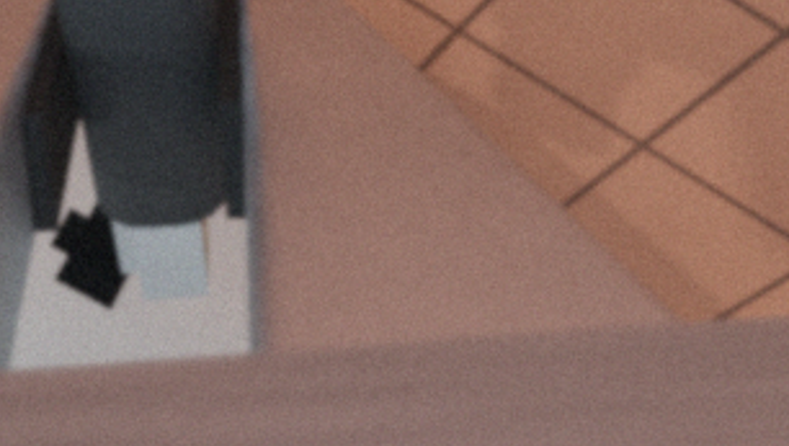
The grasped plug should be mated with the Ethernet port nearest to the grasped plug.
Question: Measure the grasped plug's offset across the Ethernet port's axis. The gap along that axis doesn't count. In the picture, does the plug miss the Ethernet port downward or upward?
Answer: It misses downward in the picture.
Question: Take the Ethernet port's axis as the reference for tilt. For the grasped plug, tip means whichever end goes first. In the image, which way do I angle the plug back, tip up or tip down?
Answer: Tip up
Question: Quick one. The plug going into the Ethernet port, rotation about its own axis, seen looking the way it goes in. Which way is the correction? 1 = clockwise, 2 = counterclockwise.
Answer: 1
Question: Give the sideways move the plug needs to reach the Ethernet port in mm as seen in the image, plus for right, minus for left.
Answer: -4.6 mm
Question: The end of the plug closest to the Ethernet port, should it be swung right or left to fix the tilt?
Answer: It should be swung left.
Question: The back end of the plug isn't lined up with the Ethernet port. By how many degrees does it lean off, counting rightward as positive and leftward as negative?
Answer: -23°
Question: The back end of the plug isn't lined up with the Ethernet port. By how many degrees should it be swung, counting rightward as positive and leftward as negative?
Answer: +23°
